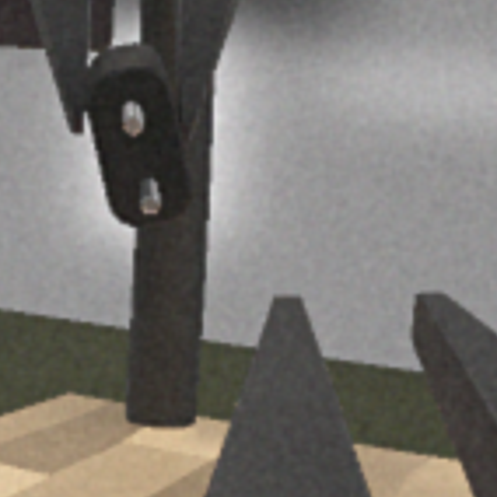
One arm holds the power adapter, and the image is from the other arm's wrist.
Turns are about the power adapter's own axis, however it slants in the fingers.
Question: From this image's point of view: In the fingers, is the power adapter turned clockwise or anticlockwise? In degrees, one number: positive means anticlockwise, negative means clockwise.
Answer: 16
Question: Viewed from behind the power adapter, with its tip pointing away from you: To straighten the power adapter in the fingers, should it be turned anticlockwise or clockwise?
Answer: Anticlockwise
